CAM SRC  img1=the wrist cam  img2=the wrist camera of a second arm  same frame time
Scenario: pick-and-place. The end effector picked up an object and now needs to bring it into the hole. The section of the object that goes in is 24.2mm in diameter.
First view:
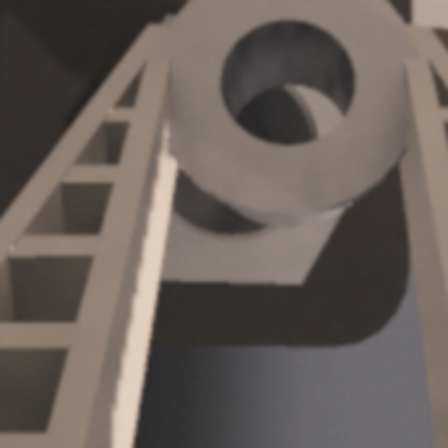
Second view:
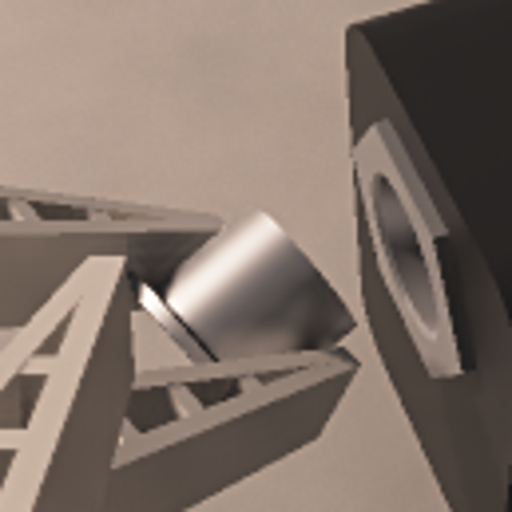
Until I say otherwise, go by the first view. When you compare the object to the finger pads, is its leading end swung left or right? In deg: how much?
0°
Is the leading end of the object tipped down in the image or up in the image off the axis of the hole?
down
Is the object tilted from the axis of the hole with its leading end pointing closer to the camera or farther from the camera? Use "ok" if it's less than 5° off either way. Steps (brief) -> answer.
Leading end at [289, 140]
20 mm back along its center line: [288, 86]
If it were straight, that would be at [337, 125]
The difference has a component of 30.9 px closer to the camera
At about 7.75 px/mm, that's 30.9 / 7.75 = 4.0 mm
Its tail end leans asin(4.0 / 20) = 12° that way, so its leading end points farther from the camera
=> farther
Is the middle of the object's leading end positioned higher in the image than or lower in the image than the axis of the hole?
lower
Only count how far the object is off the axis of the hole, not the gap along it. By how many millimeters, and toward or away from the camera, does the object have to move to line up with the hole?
3.8 mm toward the camera.
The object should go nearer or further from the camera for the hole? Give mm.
Nearer, 3.8 mm.
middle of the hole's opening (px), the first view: [234, 148]
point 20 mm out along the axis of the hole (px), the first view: [272, 135]
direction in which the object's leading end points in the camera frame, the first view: [-0.01, 0.44, 0.90]
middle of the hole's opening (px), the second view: [403, 256]
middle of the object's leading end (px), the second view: [303, 266]
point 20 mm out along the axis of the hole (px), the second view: [278, 298]
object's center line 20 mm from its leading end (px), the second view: [201, 353]
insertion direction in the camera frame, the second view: [0.93, -0.31, 0.20]
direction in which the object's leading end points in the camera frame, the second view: [0.75, -0.64, 0.17]
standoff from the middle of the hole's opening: 14.6 mm
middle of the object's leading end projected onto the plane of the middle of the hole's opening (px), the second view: [393, 236]
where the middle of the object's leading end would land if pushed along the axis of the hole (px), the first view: [260, 149]
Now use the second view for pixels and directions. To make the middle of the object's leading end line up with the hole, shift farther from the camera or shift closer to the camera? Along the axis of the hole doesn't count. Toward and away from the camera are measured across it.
closer
